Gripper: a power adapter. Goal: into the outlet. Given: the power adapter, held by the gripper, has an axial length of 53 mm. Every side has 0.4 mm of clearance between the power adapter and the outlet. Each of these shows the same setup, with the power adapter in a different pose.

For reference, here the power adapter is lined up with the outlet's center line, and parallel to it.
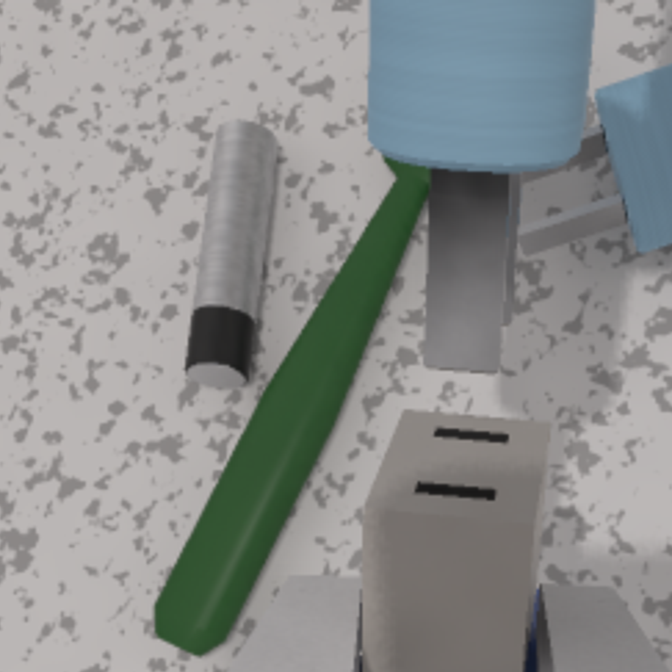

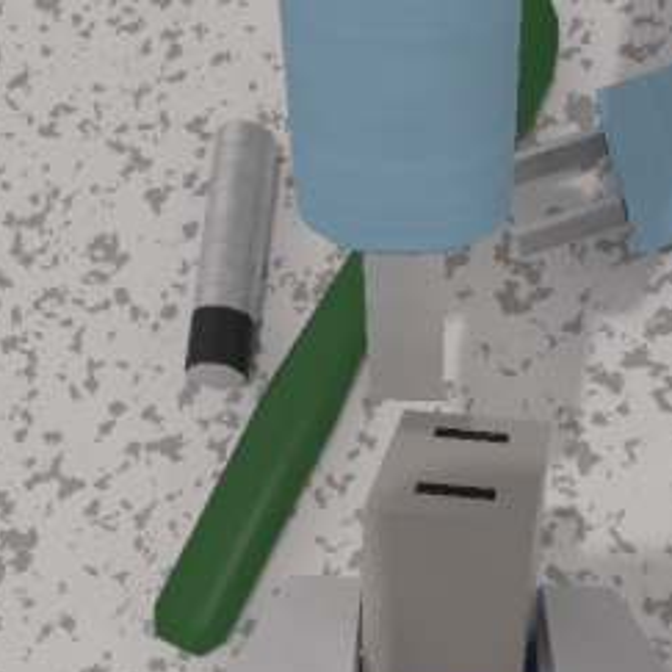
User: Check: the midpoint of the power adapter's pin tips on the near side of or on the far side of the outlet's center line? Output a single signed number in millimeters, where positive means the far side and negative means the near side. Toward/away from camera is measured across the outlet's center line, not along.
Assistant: 0
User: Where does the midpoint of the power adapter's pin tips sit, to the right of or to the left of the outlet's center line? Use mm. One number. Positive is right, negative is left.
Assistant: -5
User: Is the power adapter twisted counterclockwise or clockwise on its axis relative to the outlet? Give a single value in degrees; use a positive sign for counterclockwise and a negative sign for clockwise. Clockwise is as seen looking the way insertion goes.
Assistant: 7
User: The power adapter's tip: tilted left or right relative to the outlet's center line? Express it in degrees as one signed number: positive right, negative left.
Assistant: 2
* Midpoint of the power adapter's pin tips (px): [409, 353]
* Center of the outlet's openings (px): [464, 462]
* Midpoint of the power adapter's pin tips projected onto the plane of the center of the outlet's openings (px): [406, 457]

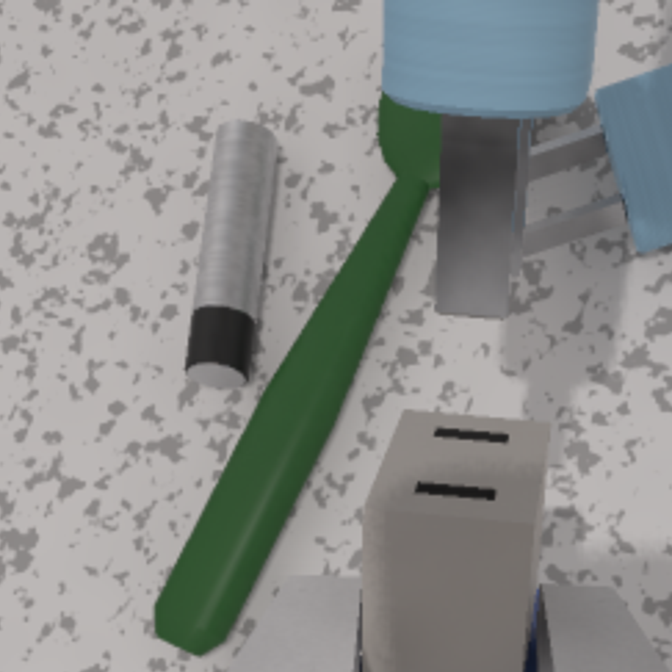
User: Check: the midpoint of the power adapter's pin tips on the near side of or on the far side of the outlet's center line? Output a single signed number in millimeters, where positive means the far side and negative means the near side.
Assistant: 6
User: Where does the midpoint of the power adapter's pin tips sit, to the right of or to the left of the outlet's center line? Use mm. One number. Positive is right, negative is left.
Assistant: 1
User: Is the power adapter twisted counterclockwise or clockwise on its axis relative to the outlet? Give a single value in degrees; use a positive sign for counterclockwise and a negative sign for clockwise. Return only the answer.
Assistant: -1
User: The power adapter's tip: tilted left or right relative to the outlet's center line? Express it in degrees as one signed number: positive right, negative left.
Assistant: 0
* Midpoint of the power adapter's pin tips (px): [479, 294]
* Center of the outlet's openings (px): [464, 462]
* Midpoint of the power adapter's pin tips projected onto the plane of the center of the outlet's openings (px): [472, 435]

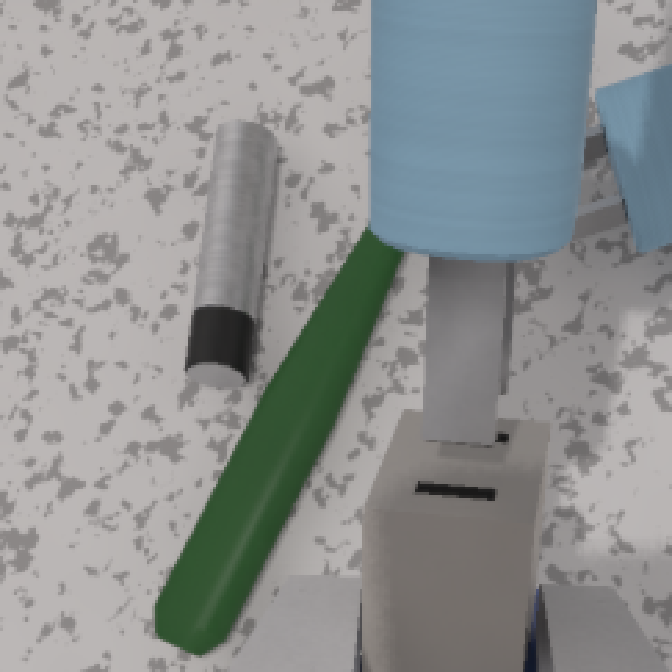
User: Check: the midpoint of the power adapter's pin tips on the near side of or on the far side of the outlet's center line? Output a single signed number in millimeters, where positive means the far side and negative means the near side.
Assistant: 0
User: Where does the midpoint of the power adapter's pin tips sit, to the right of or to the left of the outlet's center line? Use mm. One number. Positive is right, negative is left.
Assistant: 0
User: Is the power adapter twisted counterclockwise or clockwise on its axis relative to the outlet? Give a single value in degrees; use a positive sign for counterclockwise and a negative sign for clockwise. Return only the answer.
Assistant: 0
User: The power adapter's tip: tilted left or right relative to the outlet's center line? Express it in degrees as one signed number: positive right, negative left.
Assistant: 0
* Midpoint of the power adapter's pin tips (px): [467, 415]
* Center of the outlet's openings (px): [464, 462]
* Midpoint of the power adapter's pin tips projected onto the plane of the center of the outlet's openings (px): [464, 461]

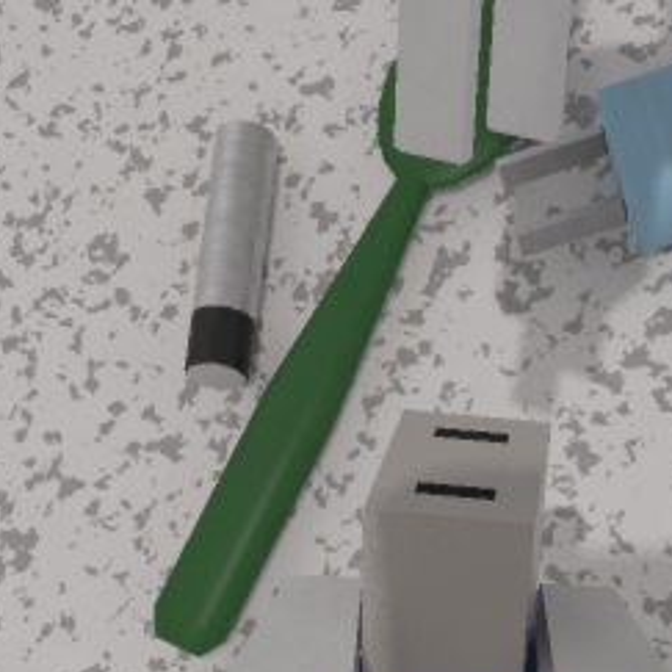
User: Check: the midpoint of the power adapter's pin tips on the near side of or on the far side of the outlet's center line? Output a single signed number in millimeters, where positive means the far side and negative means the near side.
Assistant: -3
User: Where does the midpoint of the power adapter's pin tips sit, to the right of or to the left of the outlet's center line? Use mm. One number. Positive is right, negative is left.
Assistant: 0
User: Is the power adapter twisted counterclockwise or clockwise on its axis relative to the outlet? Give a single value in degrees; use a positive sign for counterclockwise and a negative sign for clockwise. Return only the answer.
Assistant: -28
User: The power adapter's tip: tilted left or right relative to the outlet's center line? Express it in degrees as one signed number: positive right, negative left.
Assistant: -1
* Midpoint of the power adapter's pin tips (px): [479, 146]
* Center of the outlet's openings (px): [464, 462]
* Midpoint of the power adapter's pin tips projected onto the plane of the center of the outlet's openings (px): [462, 473]

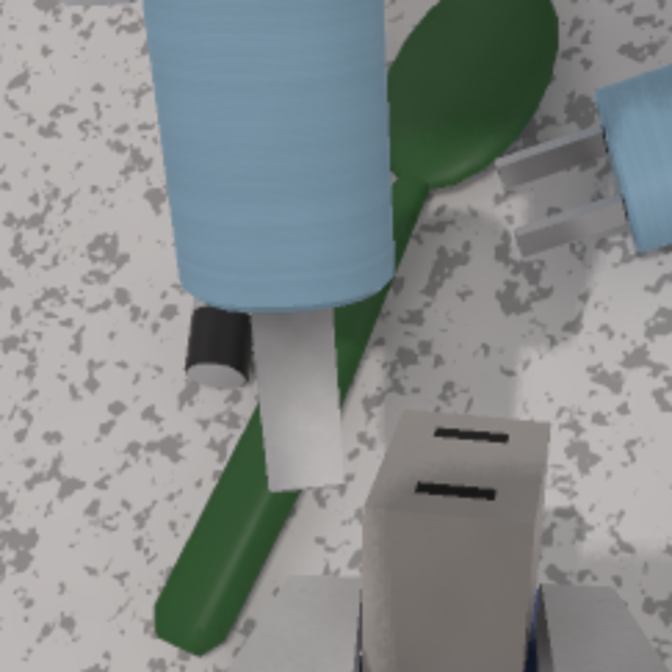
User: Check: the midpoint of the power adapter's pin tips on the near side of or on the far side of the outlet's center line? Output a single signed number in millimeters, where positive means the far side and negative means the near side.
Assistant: -5
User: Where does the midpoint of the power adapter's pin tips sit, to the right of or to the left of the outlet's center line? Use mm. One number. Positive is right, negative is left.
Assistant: -15
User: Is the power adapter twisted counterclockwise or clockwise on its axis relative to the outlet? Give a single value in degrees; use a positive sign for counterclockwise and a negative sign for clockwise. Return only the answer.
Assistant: 16
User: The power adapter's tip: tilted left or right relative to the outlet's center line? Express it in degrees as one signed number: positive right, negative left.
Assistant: 3
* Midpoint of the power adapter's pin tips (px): [301, 453]
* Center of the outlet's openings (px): [464, 462]
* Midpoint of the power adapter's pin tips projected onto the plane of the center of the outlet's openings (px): [301, 480]

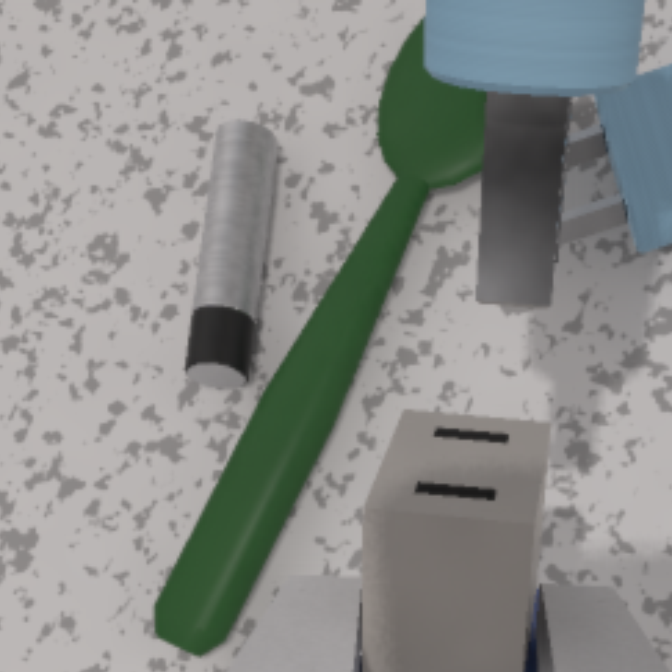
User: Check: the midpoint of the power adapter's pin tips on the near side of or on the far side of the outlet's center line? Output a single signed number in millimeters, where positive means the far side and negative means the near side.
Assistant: 2
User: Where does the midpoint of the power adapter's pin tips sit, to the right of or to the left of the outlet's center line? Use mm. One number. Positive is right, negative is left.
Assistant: 4
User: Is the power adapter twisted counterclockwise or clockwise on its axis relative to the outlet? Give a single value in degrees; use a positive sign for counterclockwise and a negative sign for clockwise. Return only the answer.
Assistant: 1
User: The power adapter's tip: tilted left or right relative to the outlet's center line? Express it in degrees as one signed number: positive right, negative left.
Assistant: 0
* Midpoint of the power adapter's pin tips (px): [518, 282]
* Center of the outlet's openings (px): [464, 462]
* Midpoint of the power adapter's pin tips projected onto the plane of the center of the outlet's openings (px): [506, 453]

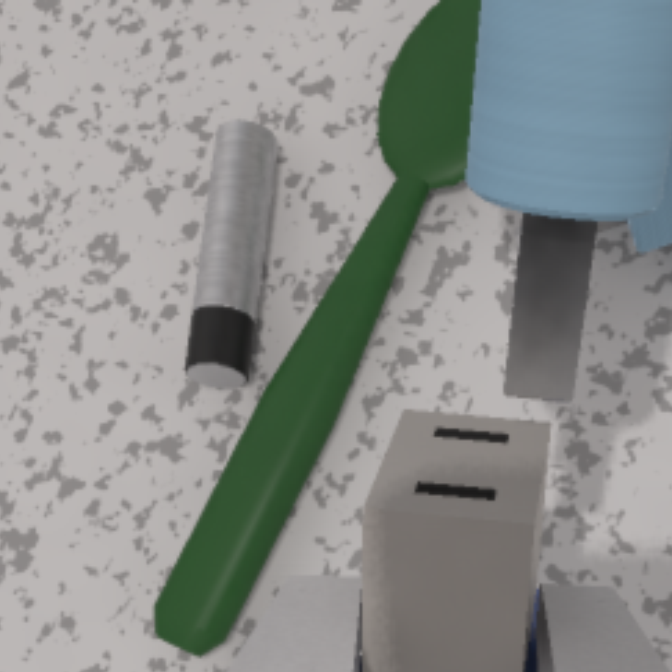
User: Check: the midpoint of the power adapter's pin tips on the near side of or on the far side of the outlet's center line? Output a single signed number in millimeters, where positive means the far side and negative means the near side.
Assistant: 7
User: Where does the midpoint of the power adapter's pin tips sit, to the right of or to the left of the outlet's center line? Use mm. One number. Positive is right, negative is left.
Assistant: 6
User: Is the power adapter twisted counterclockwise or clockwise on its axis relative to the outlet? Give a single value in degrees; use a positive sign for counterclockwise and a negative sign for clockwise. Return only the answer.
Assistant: 3
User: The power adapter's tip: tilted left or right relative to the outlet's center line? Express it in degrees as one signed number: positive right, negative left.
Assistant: -2
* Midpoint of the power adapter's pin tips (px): [538, 373]
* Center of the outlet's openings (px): [464, 462]
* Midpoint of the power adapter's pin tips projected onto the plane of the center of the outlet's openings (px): [533, 437]
